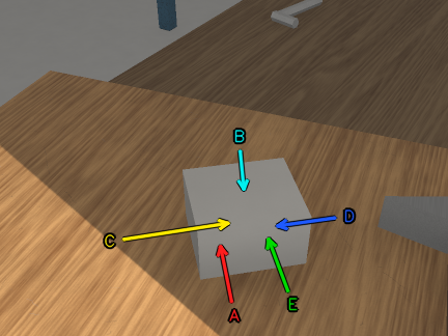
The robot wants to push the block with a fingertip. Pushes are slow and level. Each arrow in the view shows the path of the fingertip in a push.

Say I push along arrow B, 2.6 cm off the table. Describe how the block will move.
It slides along with almost no turn.
